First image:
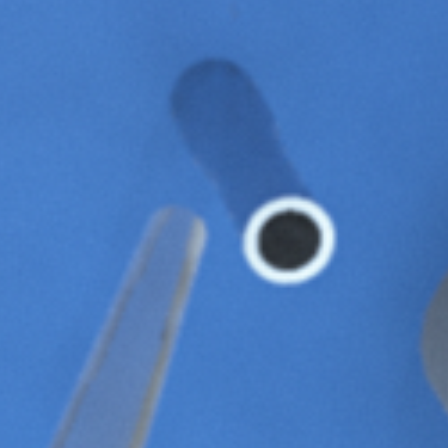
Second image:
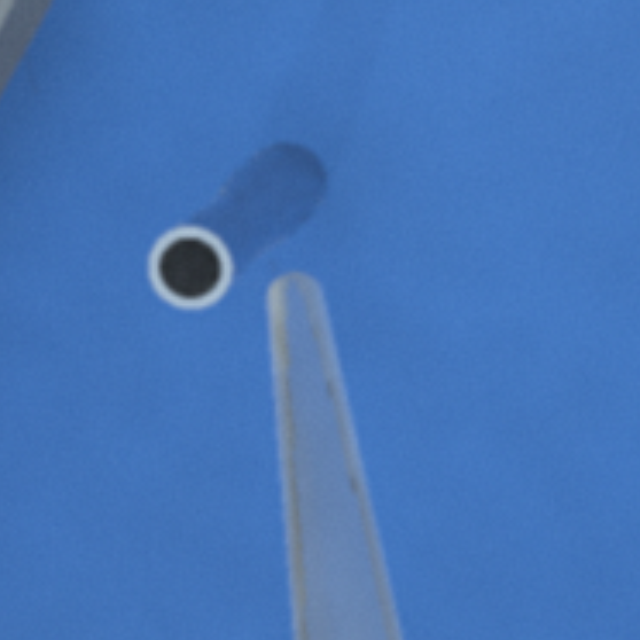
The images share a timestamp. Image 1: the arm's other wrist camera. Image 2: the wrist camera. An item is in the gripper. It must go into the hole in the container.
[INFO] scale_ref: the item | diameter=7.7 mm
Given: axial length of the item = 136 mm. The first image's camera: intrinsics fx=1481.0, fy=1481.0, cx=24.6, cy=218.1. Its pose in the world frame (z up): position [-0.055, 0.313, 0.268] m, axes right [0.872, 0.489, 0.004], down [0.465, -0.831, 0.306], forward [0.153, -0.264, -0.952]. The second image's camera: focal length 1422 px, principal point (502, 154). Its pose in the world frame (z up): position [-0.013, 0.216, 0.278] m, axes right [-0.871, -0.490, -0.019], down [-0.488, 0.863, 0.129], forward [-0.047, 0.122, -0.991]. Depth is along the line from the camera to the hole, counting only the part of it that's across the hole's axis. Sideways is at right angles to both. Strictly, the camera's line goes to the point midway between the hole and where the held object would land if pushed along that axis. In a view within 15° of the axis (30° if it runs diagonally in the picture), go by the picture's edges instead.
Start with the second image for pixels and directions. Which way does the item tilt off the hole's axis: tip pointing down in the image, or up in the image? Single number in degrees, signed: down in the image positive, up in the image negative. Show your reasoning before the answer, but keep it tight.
Tip at (295, 299)
50 mm back along its center line: (315, 426)
If it were straight, that would be at (215, 412)
The difference has a component of 17.4 px down in the image
At about 9.41 px/mm, that's 17.4 / 9.41 = 1.8 mm
Its tail end leans asin(1.8 / 50) = 2° that way, so its tip points up in the image
Answer: -2

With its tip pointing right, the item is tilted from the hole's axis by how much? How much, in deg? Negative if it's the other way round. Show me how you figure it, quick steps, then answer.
Tip at (295, 299)
50 mm back along its center line: (315, 426)
If it were straight, that would be at (215, 412)
The difference has a component of 97.4 px right
At about 9.69 px/mm, that's 97.4 / 9.69 = 10.1 mm
Its tail end leans asin(10.1 / 50) = 12° that way, so its tip points left
Answer: -12

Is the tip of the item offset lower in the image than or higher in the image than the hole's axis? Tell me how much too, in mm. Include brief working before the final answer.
Tip at (295, 299), hole at (190, 268)
Gap along the axis ≈ 6.4 mm
Pushed straight in, it lands at (302, 289)
Its miss has a component of 20.9 px down in the image
Scale that way ≈ 6.92 px/mm
Offset = 20.9 / 6.92 = 3.0 mm
Answer: 3.0 mm lower

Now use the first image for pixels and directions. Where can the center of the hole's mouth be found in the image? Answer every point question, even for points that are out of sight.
(289, 240)

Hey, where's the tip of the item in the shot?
(175, 234)

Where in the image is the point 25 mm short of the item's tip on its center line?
(153, 295)

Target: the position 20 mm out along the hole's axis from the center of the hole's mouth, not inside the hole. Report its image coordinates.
(318, 293)

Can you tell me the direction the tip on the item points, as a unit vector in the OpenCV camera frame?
[0.20, -0.26, 0.94]

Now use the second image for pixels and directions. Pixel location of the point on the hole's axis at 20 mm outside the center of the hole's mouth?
(153, 300)

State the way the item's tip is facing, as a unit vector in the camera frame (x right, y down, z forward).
[-0.18, -0.16, 0.97]

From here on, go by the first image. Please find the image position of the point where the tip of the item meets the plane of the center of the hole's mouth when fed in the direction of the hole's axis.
(170, 219)

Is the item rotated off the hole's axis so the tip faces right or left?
right

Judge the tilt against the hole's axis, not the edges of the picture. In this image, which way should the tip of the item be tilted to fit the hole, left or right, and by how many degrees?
Left, 10 degrees
